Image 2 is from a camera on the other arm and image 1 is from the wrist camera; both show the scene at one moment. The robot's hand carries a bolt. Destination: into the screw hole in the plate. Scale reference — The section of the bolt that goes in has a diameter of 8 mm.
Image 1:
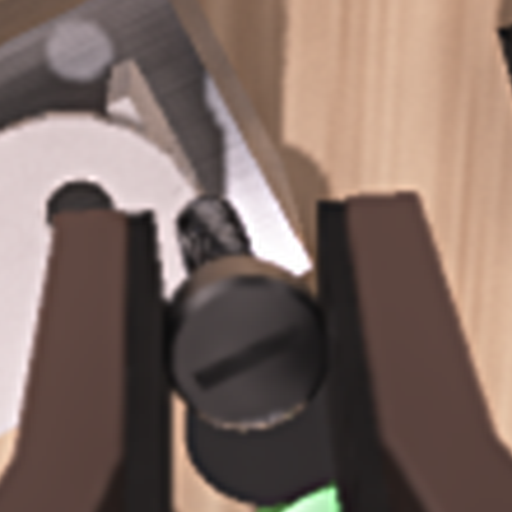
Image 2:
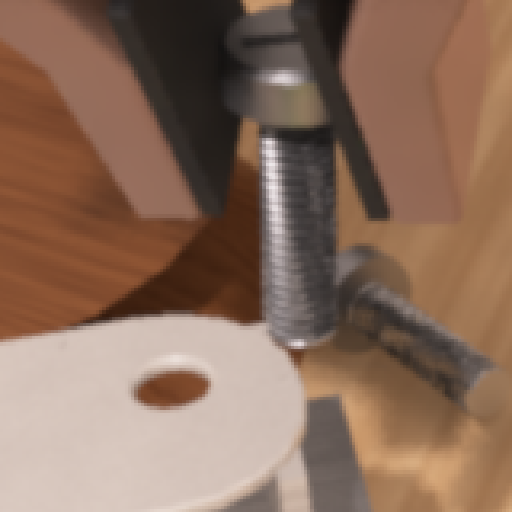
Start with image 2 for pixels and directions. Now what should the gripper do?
Tilt the bolt's rear end 5° to the left, pivoting on its tip. Shift the bolt 14.7 mm to the left and 4.7 mm away from the viewer. Then slide it straight in.

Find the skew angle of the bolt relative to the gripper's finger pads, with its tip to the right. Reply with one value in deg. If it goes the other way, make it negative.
-6

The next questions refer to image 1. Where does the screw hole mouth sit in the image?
[80, 214]

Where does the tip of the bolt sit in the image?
[208, 225]

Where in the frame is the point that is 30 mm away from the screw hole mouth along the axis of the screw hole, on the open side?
[60, 325]

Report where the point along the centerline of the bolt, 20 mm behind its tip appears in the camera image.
[229, 294]

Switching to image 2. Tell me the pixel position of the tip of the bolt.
[301, 327]

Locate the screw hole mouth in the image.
[171, 381]

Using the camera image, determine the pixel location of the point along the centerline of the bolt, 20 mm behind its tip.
[298, 163]

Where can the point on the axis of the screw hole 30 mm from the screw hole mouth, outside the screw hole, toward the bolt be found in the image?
[132, 145]

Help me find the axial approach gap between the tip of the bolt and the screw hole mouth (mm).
7.9 mm

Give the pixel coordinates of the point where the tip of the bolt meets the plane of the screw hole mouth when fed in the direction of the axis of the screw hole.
[309, 387]

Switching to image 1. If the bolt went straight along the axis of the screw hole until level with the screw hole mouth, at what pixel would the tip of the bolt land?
[206, 200]
